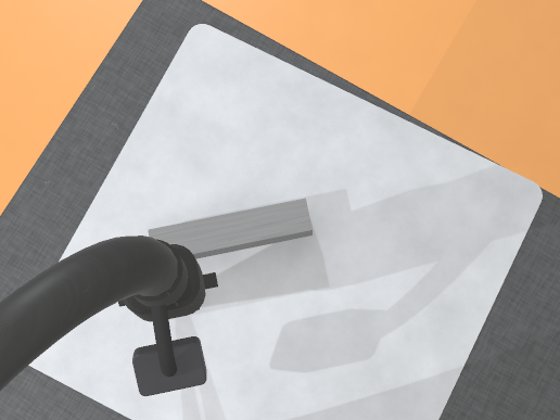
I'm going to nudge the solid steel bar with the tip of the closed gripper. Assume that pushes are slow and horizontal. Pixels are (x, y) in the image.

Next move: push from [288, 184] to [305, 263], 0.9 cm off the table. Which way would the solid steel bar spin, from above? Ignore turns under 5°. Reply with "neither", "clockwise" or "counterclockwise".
clockwise
